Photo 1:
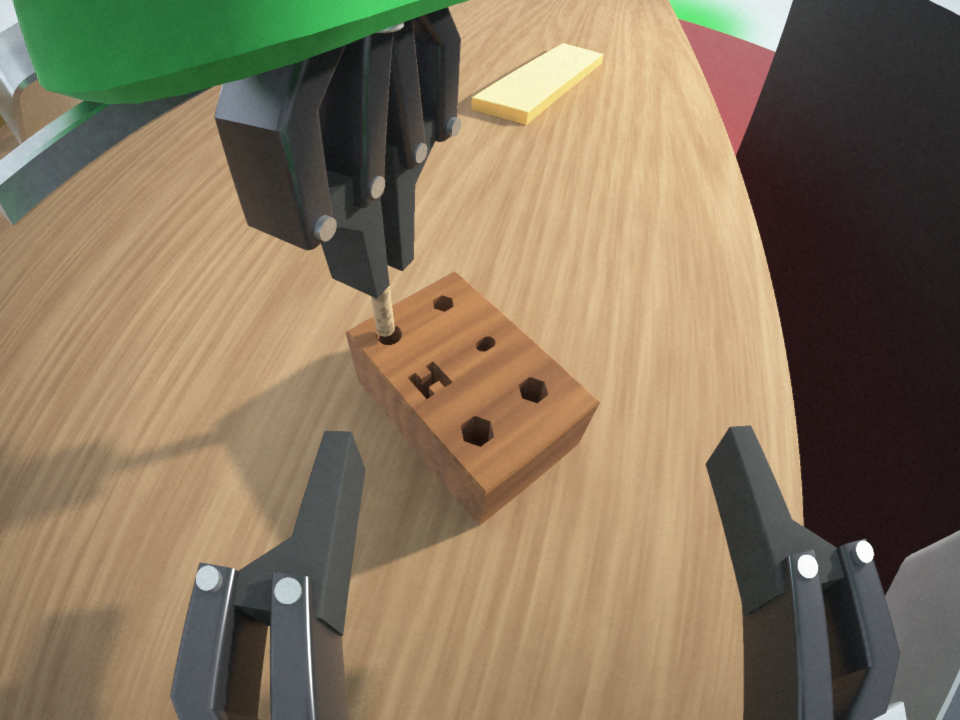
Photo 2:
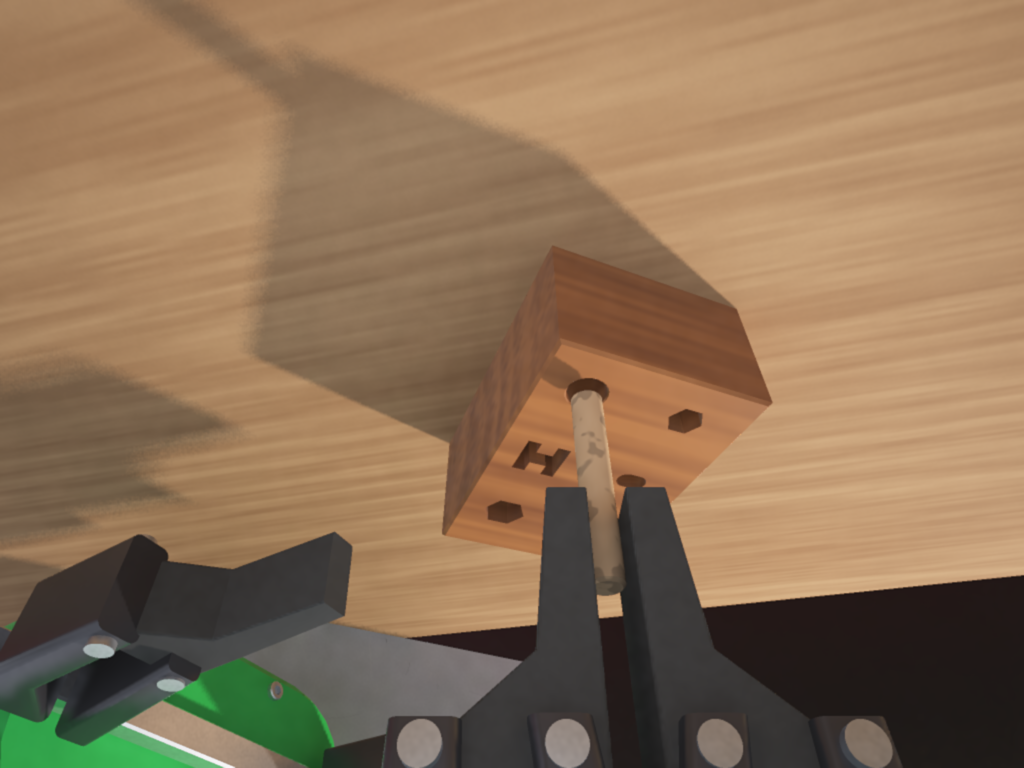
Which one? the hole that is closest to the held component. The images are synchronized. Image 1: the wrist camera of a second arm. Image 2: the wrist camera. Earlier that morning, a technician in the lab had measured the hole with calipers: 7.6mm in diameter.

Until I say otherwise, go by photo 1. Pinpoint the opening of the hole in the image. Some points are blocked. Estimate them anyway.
[389, 334]

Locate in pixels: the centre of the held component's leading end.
[385, 330]

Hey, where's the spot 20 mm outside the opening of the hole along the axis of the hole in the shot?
[382, 288]

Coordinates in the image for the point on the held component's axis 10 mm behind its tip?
[382, 308]

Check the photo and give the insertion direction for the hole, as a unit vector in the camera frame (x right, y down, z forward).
[-0.05, 0.58, 0.81]

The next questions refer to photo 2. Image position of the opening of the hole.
[586, 393]

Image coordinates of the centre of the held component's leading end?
[586, 398]

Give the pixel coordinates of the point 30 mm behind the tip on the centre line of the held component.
[602, 550]

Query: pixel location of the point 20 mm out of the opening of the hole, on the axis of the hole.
[597, 484]

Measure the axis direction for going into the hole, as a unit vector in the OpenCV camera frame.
[0.00, -0.72, 0.69]

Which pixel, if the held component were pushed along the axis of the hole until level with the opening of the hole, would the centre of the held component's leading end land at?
[585, 390]

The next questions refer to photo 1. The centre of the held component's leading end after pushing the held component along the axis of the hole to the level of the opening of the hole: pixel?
[386, 334]

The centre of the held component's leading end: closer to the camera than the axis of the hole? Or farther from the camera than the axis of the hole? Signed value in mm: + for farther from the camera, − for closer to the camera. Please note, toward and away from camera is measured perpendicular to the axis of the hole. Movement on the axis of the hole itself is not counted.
0.2

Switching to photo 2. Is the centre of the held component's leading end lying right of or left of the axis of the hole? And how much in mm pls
left, 0.2 mm

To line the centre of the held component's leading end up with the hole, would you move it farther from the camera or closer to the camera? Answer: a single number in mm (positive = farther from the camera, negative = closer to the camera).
0.8
